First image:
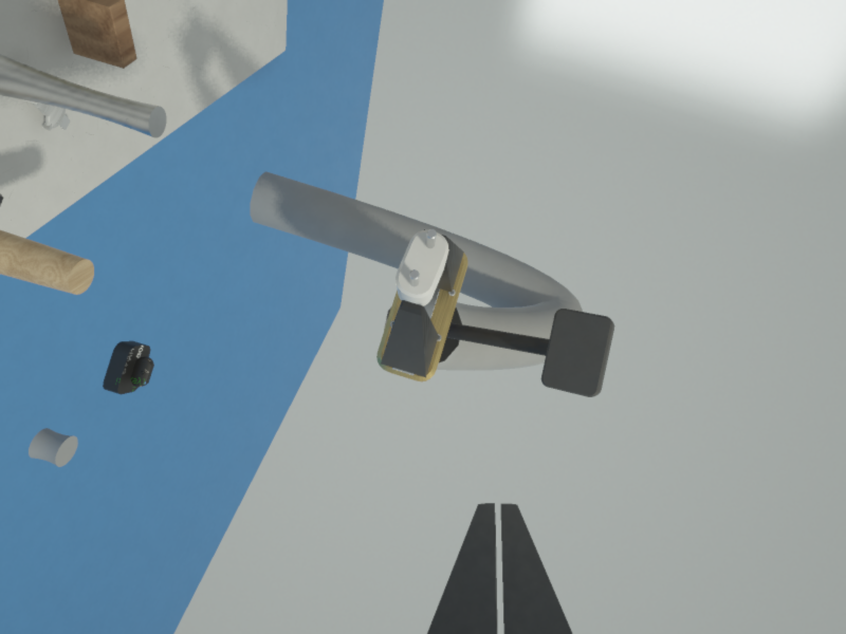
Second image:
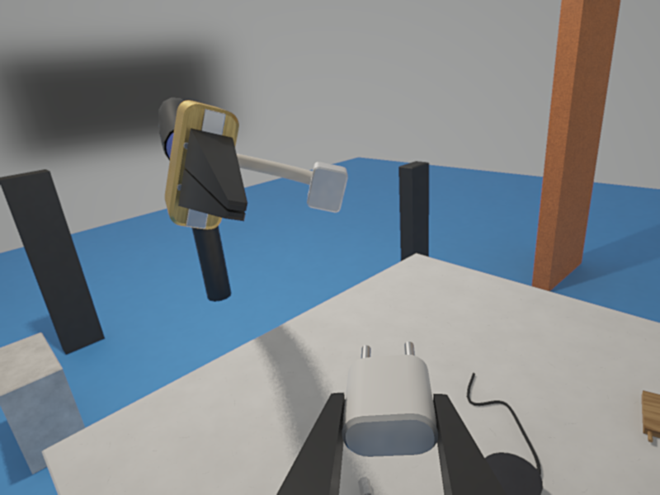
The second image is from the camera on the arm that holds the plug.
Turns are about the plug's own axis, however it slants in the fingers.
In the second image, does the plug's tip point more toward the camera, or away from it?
away

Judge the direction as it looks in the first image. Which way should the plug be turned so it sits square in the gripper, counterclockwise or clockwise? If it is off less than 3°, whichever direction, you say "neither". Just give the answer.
counterclockwise

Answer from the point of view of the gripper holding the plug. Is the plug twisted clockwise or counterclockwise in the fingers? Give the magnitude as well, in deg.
counterclockwise, 5°

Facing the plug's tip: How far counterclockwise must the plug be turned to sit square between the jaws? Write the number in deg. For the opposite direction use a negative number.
+5

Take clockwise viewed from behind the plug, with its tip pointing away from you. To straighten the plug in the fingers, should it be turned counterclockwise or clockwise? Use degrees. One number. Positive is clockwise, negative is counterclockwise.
+5
